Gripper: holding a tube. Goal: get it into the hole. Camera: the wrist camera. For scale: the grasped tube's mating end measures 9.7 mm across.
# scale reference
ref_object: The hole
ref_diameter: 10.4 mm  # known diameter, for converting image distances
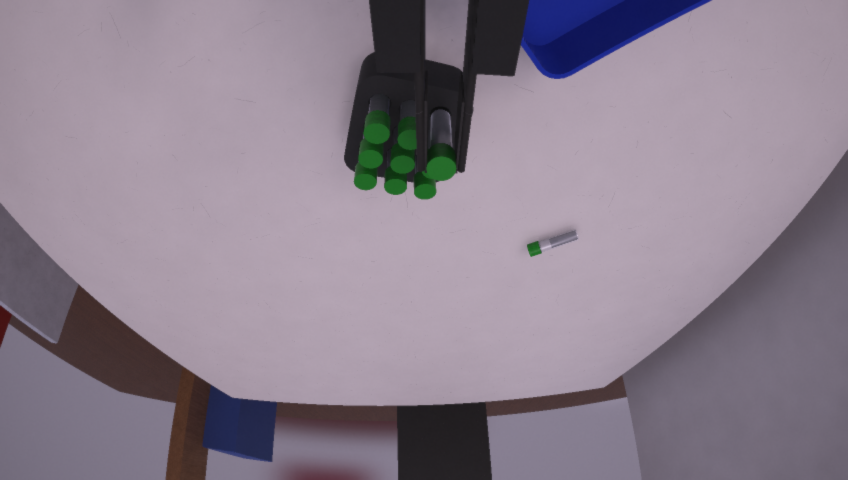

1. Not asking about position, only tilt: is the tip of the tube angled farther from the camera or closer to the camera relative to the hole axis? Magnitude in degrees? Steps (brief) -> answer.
If it were straight, the tube would be seen about 35° from end-on
It's seen about 27° from end-on
Its tail end leans 35 - 27 = 8° closer to the camera, so its tip points farther from the camera
Final answer: Farther, 8°

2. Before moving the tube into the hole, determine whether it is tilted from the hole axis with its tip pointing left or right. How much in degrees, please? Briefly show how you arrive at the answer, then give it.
Tip at [440, 117]
30 mm back along its center line: [441, 149]
If it were straight, that would be at [445, 156]
The difference has a component of 3.1 px left
At about 2.34 px/mm, that's 3.1 / 2.34 = 1.3 mm
Its tail end leans asin(1.3 / 30) = 2° that way, so its tip points right
Final answer: Right, 2°
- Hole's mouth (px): [439, 115]
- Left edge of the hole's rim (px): [429, 116]
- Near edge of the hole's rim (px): [438, 107]
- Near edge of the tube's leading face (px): [439, 109]
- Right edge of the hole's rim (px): [450, 114]
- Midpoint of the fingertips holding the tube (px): [441, 156]
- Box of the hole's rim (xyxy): [429, 107, 450, 123]
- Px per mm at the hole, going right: 2.0
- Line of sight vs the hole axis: 35°
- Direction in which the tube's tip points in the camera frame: [0.03, -0.71, 0.71]
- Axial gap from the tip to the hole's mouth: 6.9 mm
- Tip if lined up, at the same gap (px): [440, 123]
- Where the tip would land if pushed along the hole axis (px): [439, 109]
